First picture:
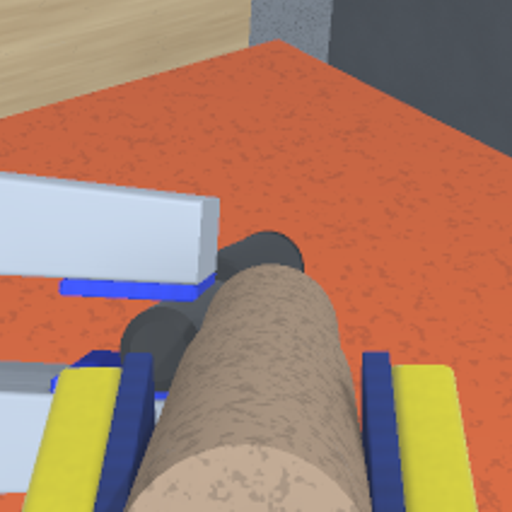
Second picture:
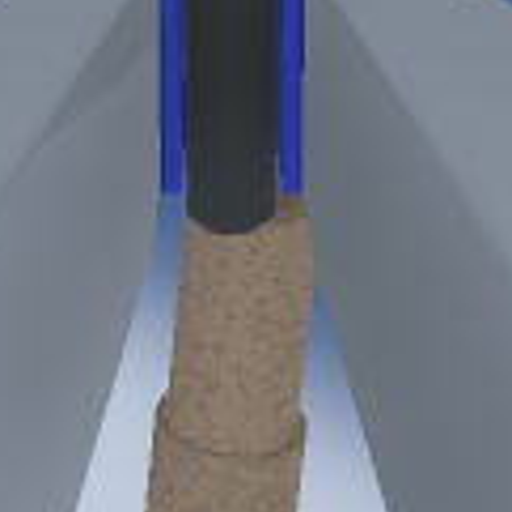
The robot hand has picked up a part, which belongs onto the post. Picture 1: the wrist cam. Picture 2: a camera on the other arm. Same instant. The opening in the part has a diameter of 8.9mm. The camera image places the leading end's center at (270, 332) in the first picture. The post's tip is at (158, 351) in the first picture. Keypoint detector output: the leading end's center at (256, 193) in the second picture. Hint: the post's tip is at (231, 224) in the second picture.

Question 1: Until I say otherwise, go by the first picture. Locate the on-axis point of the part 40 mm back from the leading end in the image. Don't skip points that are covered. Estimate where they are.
(256, 465)
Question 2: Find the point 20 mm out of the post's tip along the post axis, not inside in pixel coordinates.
(117, 381)
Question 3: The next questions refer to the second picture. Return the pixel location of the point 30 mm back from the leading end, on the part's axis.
(225, 471)
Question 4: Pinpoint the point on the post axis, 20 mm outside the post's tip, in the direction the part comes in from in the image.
(231, 434)
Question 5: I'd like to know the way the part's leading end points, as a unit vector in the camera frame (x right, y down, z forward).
[0.10, -0.97, -0.21]
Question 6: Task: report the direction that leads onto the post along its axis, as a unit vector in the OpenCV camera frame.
[0.00, -0.99, -0.15]
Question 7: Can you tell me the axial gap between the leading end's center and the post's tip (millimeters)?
0.9 mm
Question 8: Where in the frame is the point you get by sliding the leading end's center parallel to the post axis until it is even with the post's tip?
(256, 184)
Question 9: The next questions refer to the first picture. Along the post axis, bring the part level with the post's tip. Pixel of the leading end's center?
(271, 331)
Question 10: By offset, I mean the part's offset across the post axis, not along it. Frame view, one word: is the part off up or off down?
up
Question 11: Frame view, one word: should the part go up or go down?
down
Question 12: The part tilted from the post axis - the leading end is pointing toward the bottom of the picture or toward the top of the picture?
Up
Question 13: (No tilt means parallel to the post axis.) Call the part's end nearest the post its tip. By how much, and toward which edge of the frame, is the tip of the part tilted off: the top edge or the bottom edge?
6° toward the top edge
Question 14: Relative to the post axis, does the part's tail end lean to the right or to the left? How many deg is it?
Right, 4°
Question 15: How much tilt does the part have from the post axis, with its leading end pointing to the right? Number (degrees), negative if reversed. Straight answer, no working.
-4
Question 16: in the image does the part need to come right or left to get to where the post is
left
